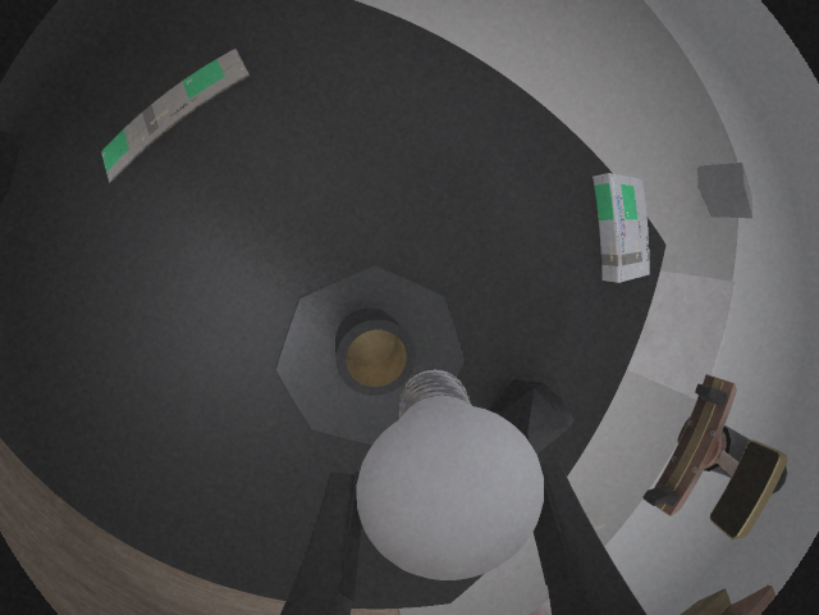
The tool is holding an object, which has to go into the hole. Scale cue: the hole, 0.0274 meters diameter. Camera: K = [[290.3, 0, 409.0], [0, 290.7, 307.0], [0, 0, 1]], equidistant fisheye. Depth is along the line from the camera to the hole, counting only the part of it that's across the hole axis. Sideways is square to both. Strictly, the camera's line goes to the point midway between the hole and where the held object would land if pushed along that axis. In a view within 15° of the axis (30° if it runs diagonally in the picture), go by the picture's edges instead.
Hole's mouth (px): x=376, y=359
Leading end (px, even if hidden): x=433, y=398
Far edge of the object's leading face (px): x=445, y=421
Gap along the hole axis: 26 mm
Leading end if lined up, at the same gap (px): x=387, y=384
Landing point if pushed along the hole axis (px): x=415, y=373
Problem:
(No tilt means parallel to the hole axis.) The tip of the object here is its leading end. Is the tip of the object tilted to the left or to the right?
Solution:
The tip is tilted to the right.
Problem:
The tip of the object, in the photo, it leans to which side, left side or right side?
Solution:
right
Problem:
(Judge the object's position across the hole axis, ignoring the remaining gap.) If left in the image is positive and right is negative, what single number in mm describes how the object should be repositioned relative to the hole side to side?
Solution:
+12 mm
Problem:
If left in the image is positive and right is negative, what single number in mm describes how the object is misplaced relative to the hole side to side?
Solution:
-12 mm
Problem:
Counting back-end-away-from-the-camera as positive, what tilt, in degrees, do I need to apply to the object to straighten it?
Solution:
10 degrees
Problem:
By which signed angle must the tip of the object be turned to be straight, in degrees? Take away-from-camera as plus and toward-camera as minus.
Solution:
-10°
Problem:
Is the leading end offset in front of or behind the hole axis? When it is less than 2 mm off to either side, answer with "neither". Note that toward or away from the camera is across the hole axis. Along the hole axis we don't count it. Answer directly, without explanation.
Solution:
Behind
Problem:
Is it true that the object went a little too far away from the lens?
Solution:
Yes
